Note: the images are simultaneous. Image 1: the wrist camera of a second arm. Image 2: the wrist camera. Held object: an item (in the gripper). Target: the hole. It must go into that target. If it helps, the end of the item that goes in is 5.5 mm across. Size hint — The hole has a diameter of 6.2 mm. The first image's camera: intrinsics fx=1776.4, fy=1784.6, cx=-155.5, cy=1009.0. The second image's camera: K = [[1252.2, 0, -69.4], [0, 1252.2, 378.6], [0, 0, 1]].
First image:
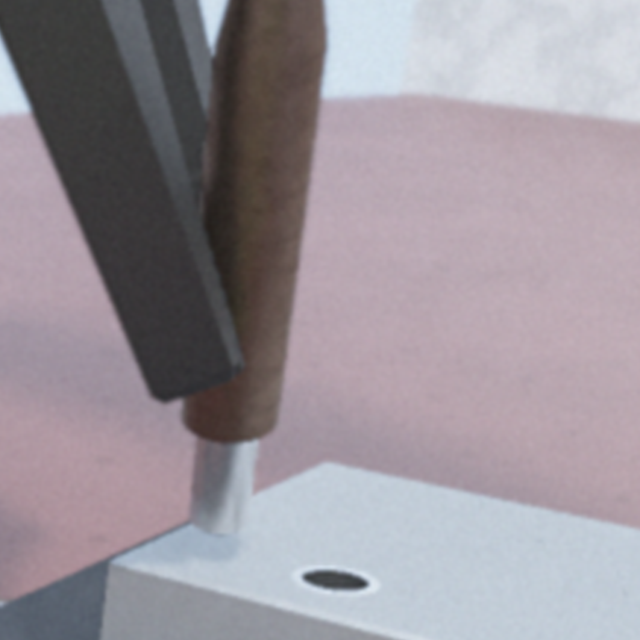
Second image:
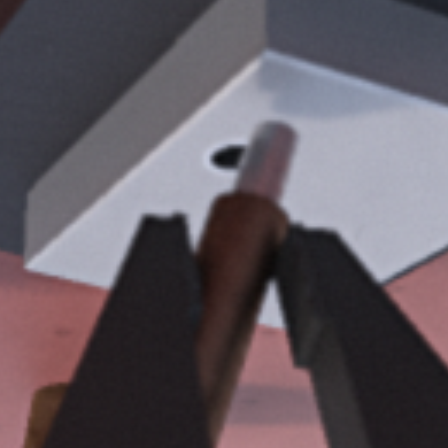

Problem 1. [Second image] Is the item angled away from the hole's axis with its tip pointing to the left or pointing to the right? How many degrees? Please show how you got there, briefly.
Tip at (278, 130)
20 mm back along its center line: (225, 285)
If it were straight, that would be at (284, 297)
The difference has a component of 58.2 px to the left
At about 9.94 px/mm, that's 58.2 / 9.94 = 5.9 mm
Its rear end leans asin(5.9 / 20) = 17° that way, so its tip points to the right
Answer: right, 17°
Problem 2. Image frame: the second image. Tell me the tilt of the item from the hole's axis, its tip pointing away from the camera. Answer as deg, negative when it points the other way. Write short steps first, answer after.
If it were straight, the item would be seen about 59° from end-on
It's seen about 55° from end-on
Its rear end leans 59 - 55 = 4° nearer to the camera, so its tip points further from the camera
Answer: 4
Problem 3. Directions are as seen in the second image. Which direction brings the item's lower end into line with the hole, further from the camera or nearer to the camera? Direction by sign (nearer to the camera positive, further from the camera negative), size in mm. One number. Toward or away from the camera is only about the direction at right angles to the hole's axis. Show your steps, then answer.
The second image: tip at (278, 130), hole at (236, 157)
The first image: tip at (217, 524), hole at (335, 580)
Let g be the gap along the axis, d the offset away from the second image's camera, and s the offset to the right in the second image
s ≈ 4.7 mm
In the second image it looks -2.6 mm out along the axis: 0.86 g + 0.51 d - 0.01 s = -2.6
In the first image it looks -11.5 mm across the axis (right is positive): 0.97 d - 0.24 s = -11.5
Solving: g = 3.4 mm, d = -10.7 mm
Answer: -10.7
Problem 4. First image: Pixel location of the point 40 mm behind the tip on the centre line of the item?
(267, 72)
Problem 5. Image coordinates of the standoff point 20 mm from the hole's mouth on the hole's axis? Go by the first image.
(377, 353)
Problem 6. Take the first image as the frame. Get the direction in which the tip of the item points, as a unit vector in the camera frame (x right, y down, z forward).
[0.06, 0.65, 0.76]
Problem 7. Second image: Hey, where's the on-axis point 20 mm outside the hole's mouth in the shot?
(240, 311)
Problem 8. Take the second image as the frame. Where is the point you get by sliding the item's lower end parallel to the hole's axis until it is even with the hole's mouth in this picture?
(277, 105)
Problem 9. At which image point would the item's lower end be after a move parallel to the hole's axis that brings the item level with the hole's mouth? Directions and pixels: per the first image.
(212, 558)
